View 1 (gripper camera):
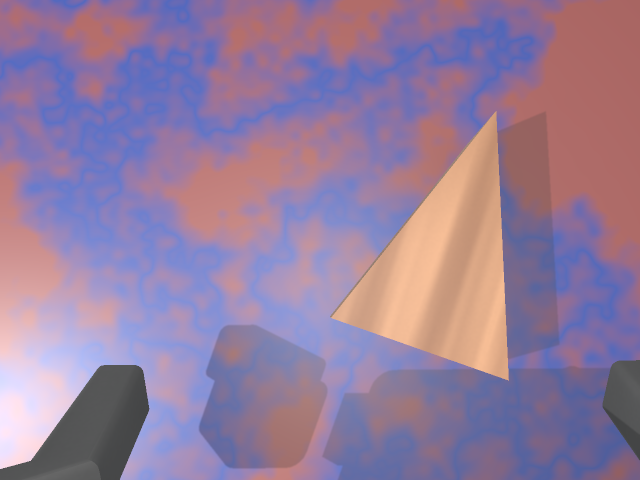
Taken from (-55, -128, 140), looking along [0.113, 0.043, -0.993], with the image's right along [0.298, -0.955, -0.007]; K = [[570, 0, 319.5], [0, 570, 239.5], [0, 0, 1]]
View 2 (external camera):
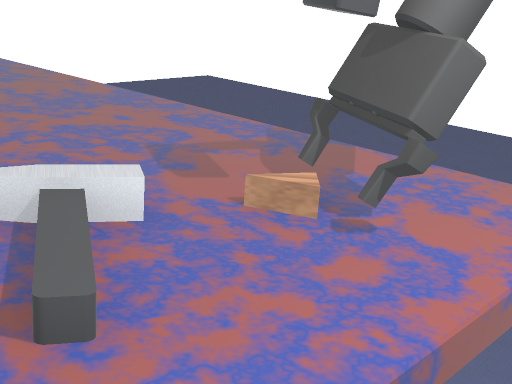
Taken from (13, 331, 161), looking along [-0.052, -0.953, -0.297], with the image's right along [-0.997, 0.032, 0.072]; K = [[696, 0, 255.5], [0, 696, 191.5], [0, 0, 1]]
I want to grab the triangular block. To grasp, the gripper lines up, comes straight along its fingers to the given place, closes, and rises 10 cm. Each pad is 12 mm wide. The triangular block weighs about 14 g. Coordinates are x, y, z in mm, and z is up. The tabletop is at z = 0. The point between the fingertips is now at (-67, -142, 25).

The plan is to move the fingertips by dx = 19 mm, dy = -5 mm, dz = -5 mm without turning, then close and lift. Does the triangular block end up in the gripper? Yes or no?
Yes
